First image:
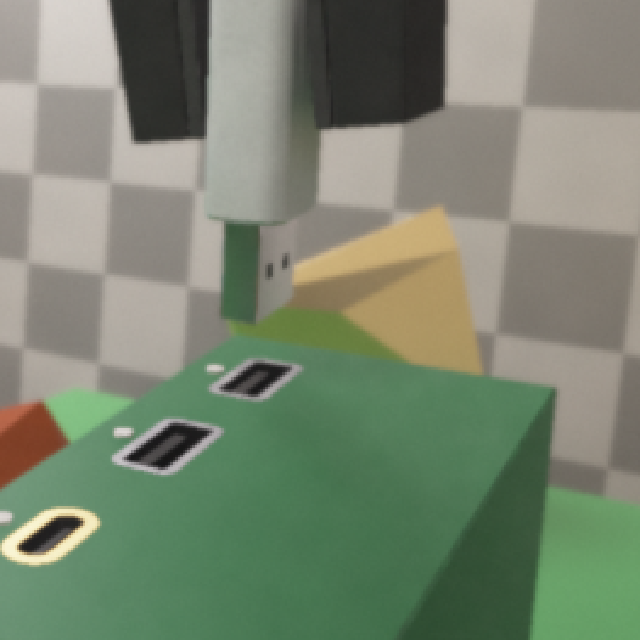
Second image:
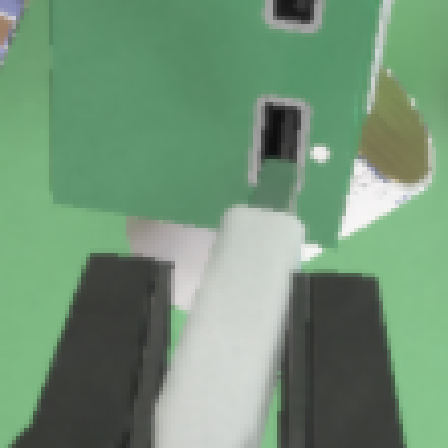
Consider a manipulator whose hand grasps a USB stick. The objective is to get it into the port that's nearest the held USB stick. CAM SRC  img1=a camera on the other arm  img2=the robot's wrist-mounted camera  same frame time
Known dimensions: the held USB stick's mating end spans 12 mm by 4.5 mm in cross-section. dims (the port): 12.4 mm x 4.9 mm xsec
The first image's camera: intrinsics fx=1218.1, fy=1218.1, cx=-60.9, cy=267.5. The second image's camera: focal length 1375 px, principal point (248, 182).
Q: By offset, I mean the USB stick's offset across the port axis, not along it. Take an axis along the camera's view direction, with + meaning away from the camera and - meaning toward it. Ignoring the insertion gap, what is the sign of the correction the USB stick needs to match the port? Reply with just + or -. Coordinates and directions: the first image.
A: -

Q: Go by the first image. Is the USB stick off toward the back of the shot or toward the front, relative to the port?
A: Toward the back
